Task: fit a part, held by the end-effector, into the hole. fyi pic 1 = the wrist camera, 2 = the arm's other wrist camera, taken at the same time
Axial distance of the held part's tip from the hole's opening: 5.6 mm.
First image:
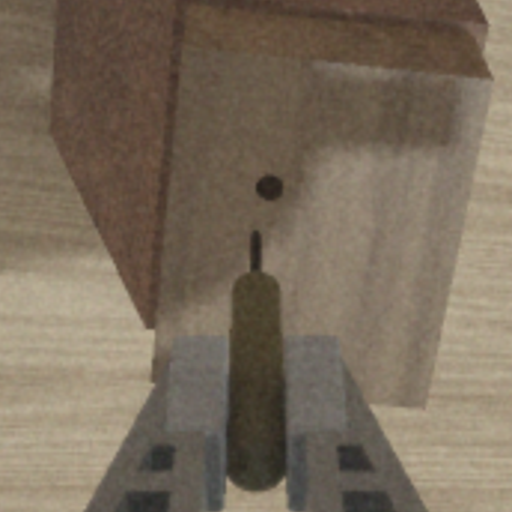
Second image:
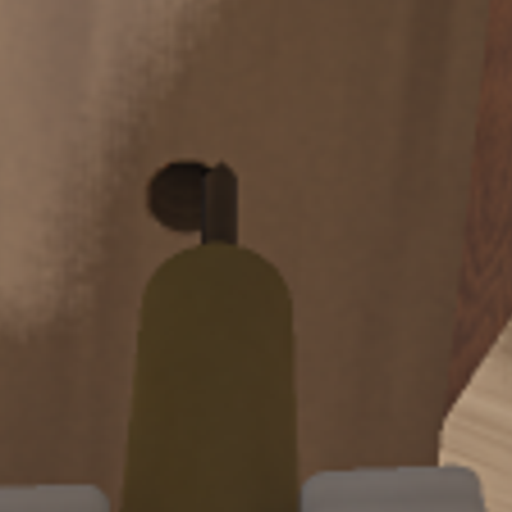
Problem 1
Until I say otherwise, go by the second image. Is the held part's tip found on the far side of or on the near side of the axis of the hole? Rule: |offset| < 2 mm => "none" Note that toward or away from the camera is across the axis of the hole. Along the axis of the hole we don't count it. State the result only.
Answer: Near side
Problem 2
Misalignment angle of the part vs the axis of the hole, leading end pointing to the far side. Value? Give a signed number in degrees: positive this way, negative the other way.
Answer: 0.0
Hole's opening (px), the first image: (269, 188)
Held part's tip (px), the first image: (255, 228)
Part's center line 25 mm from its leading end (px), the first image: (255, 315)
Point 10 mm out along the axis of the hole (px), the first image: (270, 218)
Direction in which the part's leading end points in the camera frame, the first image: [0.00, -0.42, 0.91]
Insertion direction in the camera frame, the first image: [0.00, -0.42, 0.91]
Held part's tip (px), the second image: (221, 163)
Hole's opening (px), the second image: (187, 198)
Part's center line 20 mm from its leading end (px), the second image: (216, 322)
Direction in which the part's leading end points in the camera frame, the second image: [-0.07, -0.32, 0.94]
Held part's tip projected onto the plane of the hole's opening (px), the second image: (222, 127)
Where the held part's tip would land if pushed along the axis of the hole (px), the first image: (255, 212)
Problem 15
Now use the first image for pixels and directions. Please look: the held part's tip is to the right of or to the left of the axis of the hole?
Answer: Left
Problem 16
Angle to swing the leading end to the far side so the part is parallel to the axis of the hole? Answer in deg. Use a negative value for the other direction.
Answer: 0.0
